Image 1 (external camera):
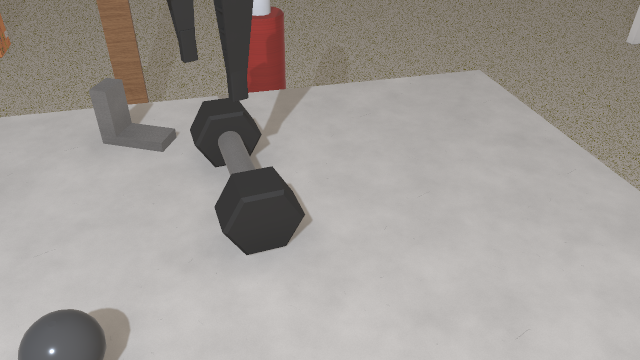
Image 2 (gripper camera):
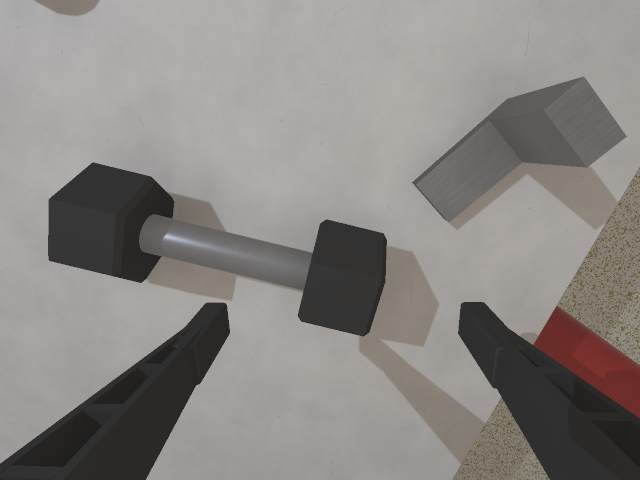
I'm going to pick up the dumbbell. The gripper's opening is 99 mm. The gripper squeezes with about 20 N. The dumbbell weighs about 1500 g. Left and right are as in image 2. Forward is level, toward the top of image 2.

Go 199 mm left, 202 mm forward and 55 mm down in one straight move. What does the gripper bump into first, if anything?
Nothing
